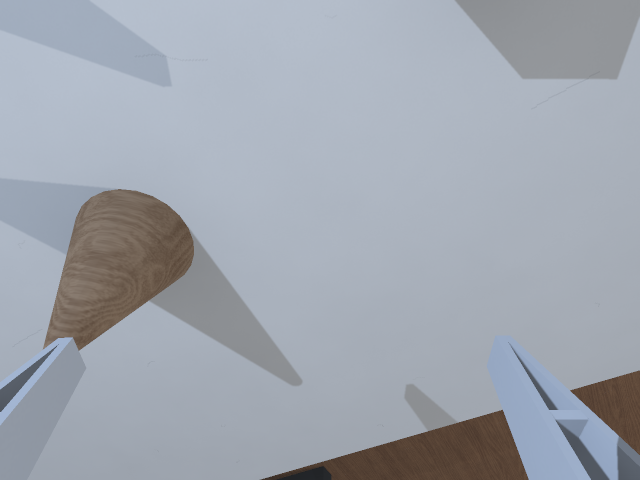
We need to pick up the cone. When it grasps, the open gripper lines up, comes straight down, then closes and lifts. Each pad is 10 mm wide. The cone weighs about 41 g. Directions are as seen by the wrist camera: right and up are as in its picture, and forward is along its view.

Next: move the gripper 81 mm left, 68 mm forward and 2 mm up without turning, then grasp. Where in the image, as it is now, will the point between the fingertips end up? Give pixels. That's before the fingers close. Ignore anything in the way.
(100, 301)

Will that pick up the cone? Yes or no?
Yes

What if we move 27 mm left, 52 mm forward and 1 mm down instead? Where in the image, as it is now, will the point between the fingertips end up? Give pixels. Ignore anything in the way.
(221, 316)

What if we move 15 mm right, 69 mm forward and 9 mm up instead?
(335, 283)
